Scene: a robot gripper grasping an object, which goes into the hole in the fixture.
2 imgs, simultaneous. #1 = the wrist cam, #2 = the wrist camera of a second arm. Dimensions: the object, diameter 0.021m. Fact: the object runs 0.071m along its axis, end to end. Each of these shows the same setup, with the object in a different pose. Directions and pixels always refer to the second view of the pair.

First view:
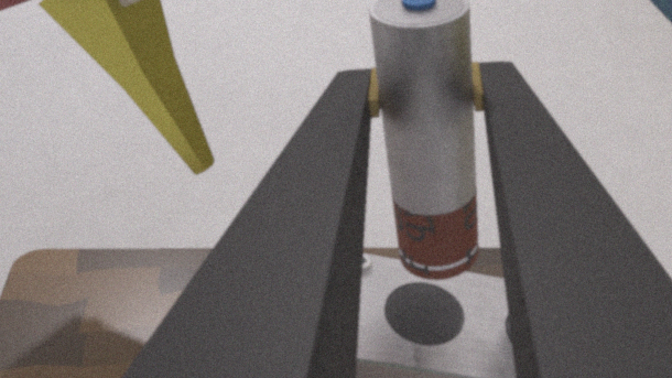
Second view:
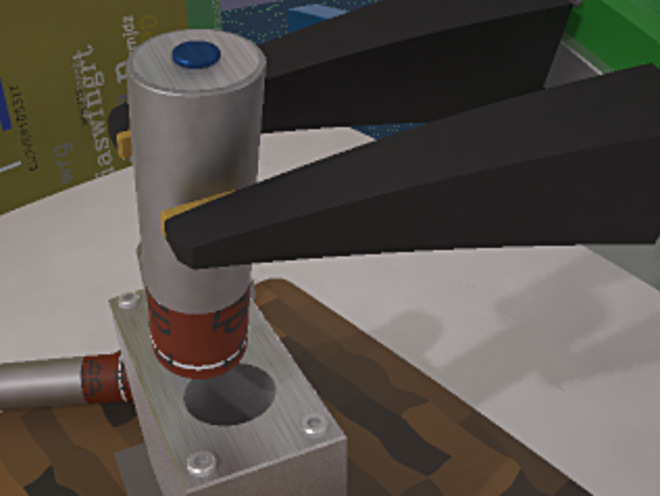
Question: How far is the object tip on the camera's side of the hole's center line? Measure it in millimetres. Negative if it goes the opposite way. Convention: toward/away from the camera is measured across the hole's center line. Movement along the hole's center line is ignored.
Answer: 1.2
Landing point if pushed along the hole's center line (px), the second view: (209, 399)

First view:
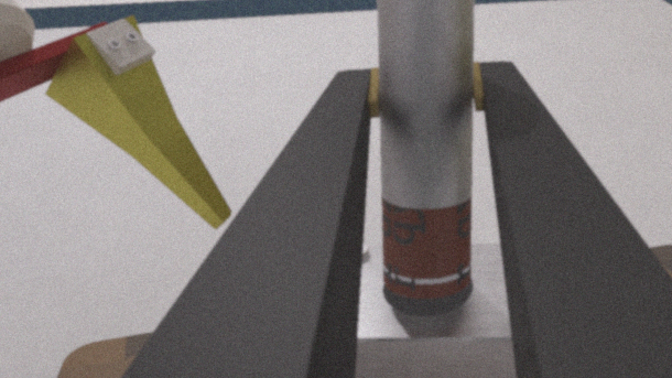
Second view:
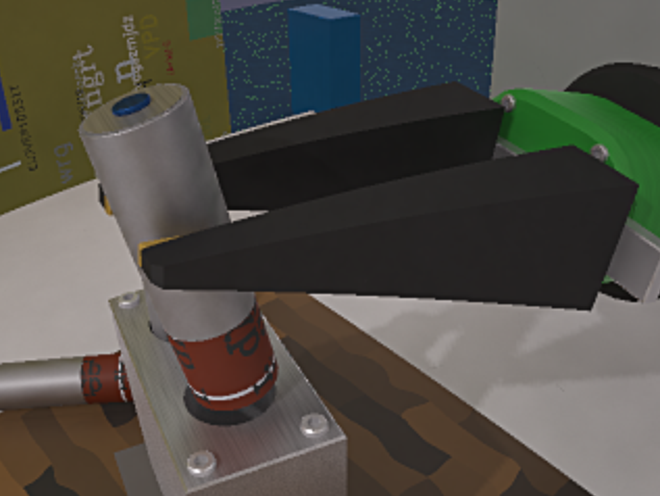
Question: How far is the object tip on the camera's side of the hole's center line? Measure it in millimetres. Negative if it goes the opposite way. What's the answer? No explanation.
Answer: -0.6
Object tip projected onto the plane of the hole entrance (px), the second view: (237, 390)

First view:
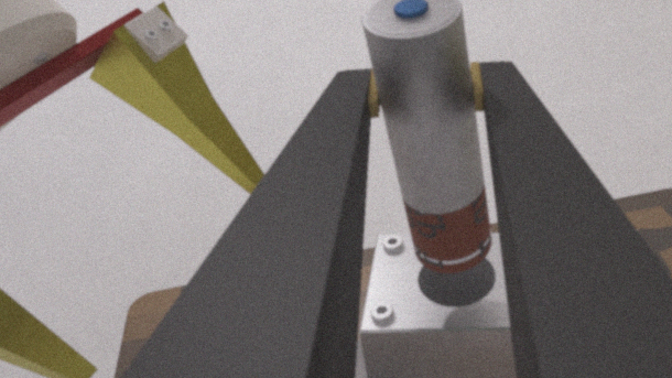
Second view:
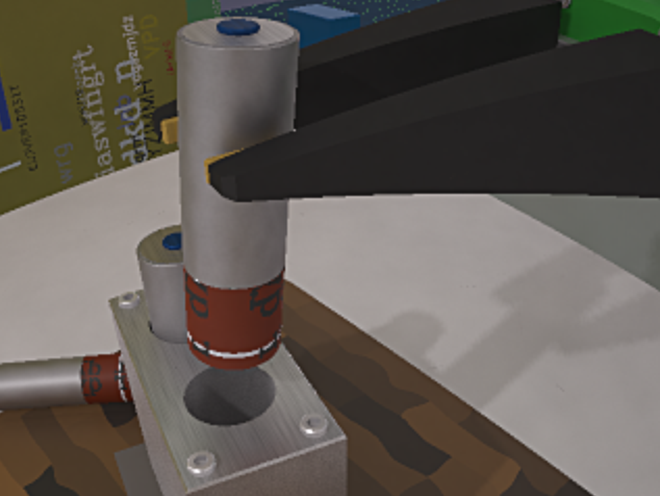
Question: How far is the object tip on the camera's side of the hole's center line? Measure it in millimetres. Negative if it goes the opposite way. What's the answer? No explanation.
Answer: -0.5
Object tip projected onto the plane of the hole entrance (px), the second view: (240, 389)

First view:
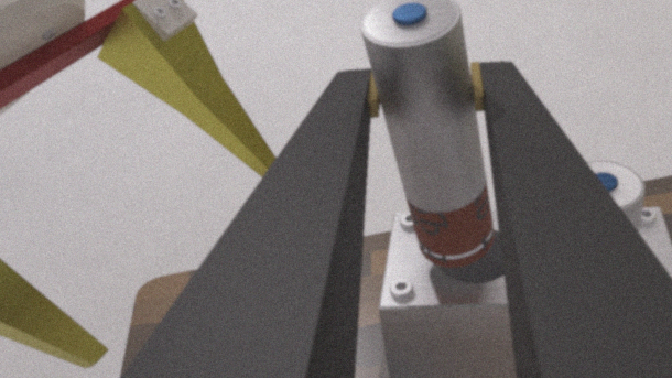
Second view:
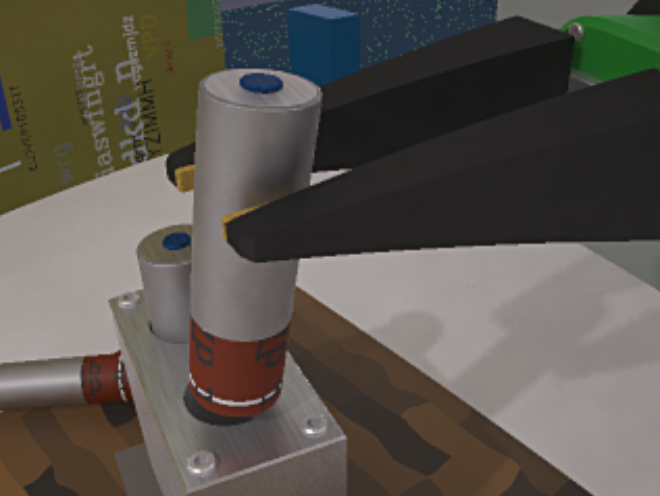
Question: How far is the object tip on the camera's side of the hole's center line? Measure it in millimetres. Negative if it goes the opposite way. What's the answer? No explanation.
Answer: 5.0
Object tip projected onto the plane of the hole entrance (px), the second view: (238, 406)
